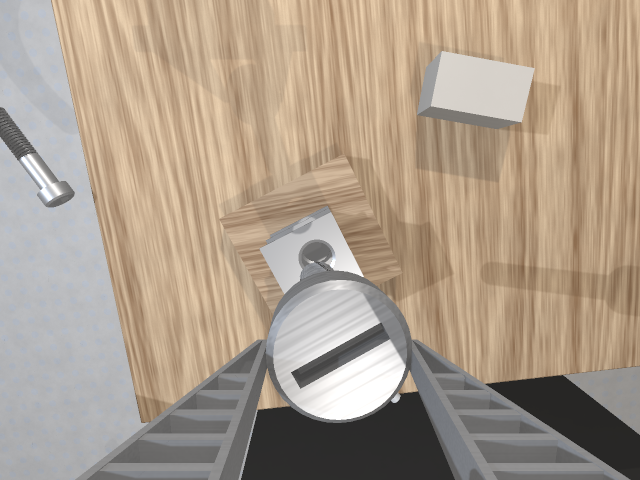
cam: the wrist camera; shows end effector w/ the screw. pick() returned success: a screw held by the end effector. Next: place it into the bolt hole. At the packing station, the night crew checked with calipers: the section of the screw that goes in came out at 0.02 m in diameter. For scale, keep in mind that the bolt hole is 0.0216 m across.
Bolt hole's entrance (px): (316, 257)
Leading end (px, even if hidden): (317, 279)
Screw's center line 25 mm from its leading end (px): (320, 288)
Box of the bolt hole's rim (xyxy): [301, 242, 332, 273]
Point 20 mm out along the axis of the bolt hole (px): (317, 264)
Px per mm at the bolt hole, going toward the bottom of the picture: 1.4
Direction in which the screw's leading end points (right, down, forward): [-0.06, -0.09, 0.99]
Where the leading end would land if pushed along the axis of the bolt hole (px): (316, 257)

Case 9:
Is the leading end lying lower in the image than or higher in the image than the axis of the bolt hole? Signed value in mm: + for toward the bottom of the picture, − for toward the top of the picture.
0

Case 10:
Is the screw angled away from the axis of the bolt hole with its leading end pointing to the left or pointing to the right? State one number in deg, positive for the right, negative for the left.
-2

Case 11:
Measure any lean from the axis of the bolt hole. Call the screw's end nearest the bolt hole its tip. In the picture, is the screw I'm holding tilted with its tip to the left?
Yes

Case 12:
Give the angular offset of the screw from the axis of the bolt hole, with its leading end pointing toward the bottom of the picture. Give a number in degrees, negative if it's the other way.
5

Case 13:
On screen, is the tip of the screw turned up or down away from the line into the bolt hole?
down

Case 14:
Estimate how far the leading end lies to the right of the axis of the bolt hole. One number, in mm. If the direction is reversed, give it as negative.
0
